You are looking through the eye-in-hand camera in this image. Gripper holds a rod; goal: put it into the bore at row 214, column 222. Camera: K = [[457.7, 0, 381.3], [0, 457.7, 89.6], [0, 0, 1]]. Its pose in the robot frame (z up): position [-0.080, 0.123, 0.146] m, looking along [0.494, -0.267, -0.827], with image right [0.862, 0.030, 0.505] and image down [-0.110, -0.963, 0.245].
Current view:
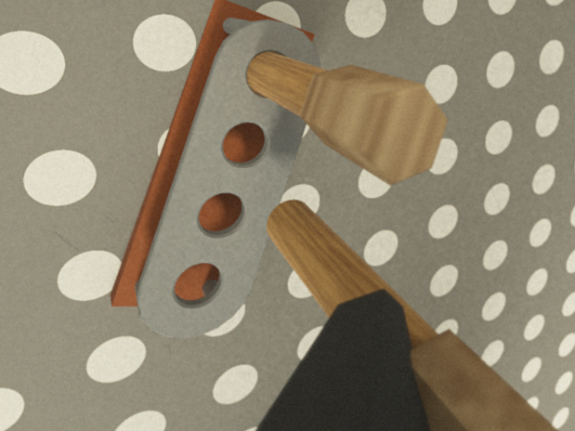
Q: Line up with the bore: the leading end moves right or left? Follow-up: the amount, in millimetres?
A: Left, 12.8 mm
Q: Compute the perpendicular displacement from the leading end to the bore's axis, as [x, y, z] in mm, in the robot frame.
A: [-12.8, -2.8, 0.6]
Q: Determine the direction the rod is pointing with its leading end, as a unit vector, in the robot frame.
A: [-0.02, -0.08, -1.00]
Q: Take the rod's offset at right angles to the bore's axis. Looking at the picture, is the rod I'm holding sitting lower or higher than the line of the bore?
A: higher
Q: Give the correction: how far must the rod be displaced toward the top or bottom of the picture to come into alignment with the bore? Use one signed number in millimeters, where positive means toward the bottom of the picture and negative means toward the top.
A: +2.9 mm
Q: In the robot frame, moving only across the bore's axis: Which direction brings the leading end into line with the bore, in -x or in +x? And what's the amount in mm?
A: -x, 12.8 mm
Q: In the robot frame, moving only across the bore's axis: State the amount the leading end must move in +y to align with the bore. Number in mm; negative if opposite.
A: -2.8
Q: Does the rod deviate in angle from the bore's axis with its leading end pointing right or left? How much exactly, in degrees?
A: Right, 0.5°
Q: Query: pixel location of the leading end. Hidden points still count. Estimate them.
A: (287, 219)
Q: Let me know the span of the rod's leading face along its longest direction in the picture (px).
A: 36 px
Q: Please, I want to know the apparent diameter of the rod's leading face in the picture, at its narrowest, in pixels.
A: 29 px
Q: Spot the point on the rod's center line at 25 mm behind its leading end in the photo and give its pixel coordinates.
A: (327, 265)
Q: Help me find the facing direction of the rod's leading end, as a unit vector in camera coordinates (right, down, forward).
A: [-0.52, -0.17, 0.84]
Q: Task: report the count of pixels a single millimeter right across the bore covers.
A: 3.7
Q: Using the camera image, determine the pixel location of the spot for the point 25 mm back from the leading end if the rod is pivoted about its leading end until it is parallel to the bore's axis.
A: (327, 265)
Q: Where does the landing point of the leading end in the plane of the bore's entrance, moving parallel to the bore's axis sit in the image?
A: (266, 195)
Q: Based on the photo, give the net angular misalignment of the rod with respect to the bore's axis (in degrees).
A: 0.7°
